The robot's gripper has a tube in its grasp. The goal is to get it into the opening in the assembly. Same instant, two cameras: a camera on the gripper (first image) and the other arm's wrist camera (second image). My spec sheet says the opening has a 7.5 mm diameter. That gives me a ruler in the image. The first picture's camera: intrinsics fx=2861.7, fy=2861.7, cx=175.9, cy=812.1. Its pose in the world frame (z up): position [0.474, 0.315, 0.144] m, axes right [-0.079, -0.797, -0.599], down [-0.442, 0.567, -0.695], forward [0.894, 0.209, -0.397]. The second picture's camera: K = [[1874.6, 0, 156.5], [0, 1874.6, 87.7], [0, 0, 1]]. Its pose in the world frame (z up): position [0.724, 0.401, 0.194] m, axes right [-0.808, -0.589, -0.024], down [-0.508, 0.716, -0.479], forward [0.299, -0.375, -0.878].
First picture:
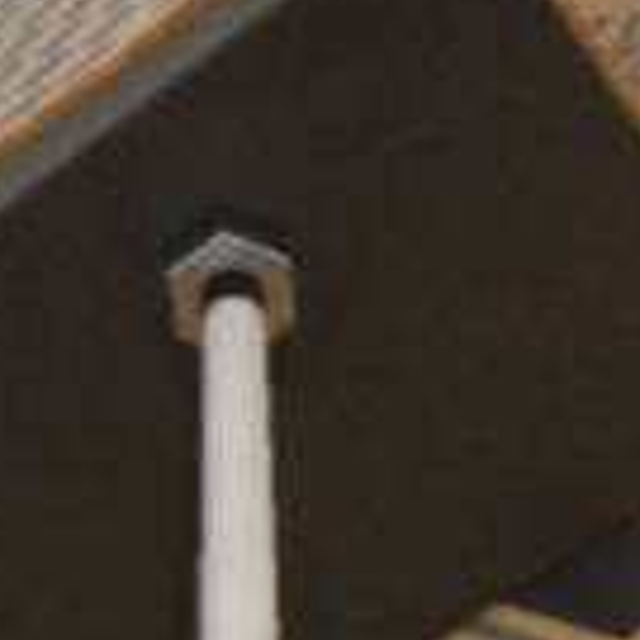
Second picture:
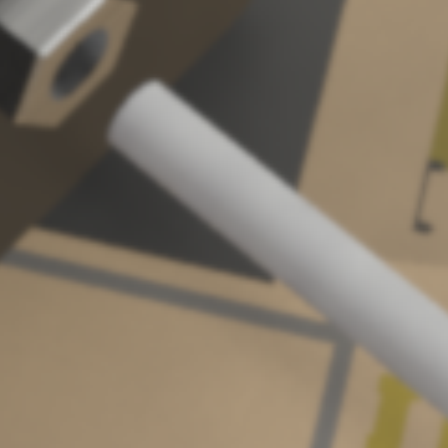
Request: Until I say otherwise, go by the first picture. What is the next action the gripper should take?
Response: Move the tube 1 mm nearer to the camera. Then slide it straight in.
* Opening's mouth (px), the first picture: (231, 300)
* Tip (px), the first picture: (234, 326)
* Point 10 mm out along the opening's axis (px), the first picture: (234, 331)
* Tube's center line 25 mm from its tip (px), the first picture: (235, 415)
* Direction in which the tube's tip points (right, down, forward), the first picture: [0.01, -0.50, 0.86]
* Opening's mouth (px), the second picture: (79, 64)
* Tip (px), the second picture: (134, 113)
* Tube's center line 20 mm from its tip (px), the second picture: (316, 260)
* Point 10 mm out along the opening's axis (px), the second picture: (168, 132)
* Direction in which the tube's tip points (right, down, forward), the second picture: [-0.74, -0.59, 0.34]
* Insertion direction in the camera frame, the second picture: [-0.75, -0.57, 0.33]
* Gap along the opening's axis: 6 mm
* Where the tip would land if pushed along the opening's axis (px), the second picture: (77, 70)
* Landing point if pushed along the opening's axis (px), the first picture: (232, 305)
